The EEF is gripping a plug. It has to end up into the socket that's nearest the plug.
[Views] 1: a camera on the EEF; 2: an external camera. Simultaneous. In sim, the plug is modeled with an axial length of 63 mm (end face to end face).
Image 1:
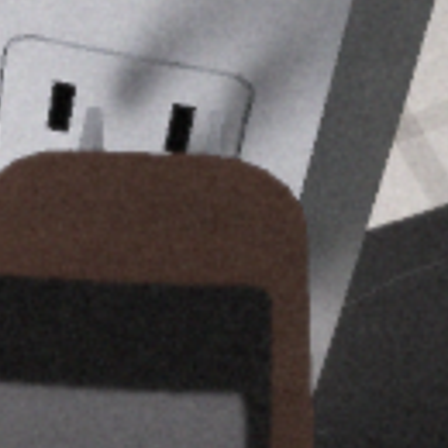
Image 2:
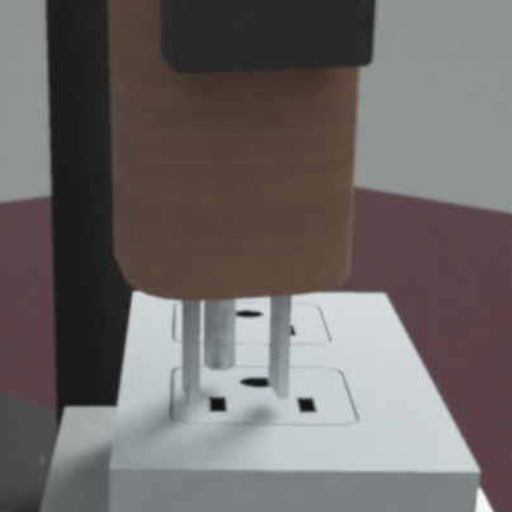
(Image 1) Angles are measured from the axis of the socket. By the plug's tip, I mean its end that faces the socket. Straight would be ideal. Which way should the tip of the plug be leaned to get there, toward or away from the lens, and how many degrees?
Toward the lens, 6°

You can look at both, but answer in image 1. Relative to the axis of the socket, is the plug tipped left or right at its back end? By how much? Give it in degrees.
1 deg right

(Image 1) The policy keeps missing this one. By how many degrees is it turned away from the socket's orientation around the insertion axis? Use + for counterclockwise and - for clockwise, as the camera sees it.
10°

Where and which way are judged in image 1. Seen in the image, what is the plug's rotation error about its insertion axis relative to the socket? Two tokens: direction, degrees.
anticlockwise 10
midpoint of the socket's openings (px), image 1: [114, 152]
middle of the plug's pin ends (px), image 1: [158, 167]
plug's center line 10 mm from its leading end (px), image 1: [151, 222]
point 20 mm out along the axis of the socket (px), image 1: [89, 277]
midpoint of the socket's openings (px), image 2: [260, 393]
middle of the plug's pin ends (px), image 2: [227, 381]
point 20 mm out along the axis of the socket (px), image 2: [264, 258]
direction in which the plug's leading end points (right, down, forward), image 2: [0.00, 0.89, 0.45]
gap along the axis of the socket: 2.0 mm
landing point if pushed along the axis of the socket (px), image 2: [227, 394]
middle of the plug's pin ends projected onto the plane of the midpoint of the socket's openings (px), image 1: [160, 156]
